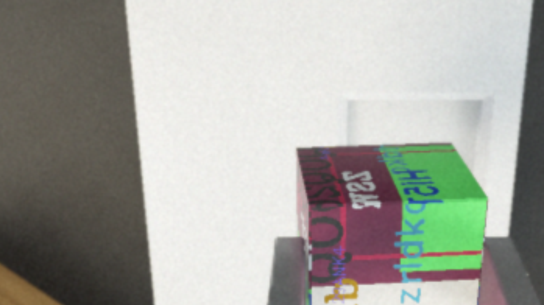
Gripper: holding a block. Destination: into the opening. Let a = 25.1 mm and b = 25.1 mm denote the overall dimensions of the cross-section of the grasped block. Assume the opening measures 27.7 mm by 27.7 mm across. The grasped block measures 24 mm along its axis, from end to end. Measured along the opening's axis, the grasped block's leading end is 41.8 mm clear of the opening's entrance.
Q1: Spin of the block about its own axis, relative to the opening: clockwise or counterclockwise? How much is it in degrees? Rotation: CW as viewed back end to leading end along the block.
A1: 0 deg
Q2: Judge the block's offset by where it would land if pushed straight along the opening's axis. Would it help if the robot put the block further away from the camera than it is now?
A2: Yes
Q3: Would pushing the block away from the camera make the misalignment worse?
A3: No
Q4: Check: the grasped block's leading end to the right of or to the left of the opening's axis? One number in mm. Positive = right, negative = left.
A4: -9.1
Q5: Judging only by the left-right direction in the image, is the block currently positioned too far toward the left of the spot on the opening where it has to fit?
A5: Yes
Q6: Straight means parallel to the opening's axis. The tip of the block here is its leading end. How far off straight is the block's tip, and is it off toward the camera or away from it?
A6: 2°, toward the camera
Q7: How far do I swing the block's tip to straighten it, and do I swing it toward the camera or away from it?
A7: 2°, away from the camera
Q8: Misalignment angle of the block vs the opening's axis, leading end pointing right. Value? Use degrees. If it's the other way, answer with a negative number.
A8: -5
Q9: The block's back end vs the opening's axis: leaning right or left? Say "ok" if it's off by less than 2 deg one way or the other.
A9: Right
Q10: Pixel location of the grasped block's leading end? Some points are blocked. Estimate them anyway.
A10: [371, 215]
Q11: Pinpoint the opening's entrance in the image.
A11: [412, 166]
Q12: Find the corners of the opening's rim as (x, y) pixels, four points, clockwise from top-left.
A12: [347, 102], [484, 102], [473, 227], [345, 227]
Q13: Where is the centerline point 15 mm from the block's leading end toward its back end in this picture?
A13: [386, 255]
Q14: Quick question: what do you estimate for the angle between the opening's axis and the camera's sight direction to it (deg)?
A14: 21 deg
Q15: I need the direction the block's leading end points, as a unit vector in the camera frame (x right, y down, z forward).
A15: [-0.10, -0.48, 0.87]
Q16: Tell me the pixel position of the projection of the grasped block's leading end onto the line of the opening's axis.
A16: [434, 252]
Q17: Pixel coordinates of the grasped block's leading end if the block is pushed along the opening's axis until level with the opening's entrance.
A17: [361, 135]
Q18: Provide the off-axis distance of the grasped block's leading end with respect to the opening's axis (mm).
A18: 12.8 mm
